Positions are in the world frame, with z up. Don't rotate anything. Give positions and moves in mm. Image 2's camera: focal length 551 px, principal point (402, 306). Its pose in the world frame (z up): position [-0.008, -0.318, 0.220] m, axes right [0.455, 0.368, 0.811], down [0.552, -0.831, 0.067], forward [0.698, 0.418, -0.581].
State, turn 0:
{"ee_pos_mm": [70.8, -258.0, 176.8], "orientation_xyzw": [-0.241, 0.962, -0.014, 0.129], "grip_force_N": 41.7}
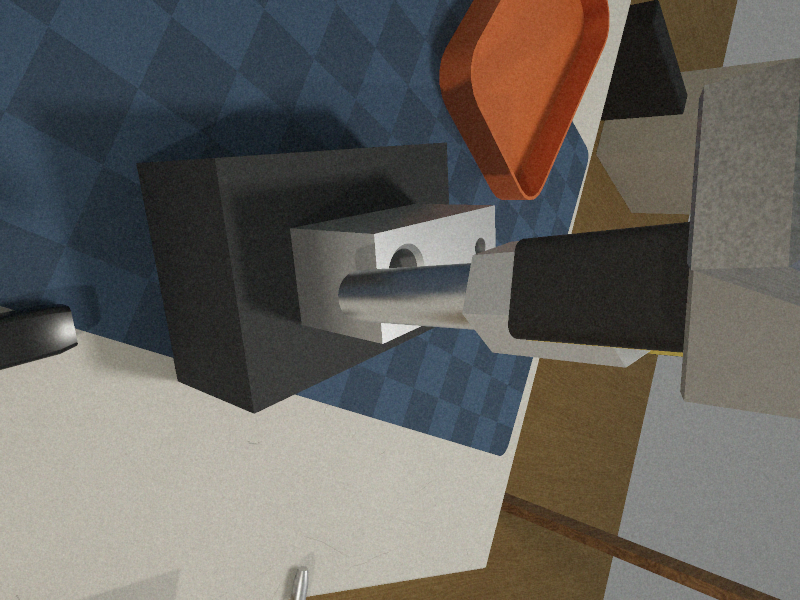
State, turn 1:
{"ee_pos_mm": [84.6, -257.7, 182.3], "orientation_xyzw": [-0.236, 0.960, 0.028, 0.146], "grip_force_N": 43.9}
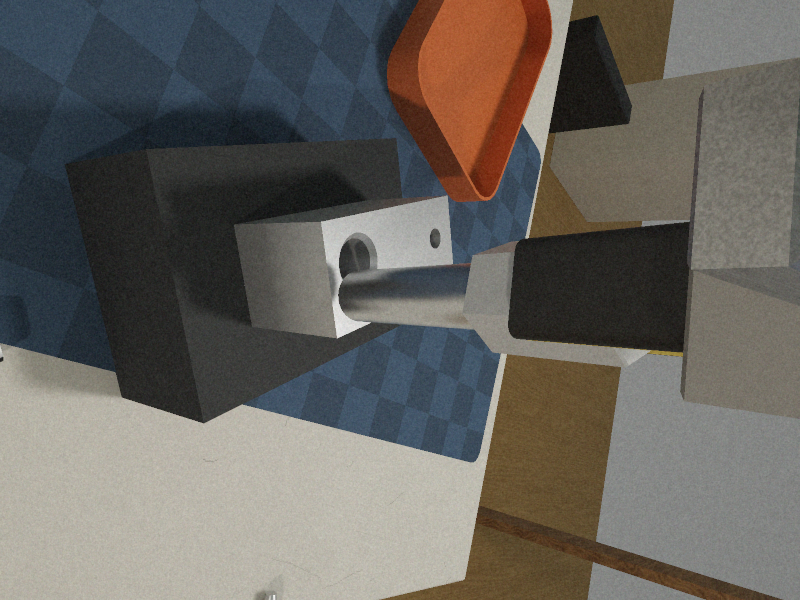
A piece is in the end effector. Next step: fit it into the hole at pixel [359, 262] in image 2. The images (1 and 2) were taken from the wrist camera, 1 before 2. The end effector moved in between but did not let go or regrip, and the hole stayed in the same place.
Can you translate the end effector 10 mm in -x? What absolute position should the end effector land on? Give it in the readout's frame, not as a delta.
[74.6, -257.7, 182.3]
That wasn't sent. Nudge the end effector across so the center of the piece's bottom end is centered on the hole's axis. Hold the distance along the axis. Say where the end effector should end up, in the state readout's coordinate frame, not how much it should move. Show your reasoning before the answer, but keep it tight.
Now at [84.6, -257.7, 182.3]
Move by [2.0, 14.6, 0.0]
x: 84.6 + 2.0 = 86.6
y: -257.7 + 14.6 = -243.1
z: 182.3 + 0.0 = 182.3
So: [86.6, -243.1, 182.3]
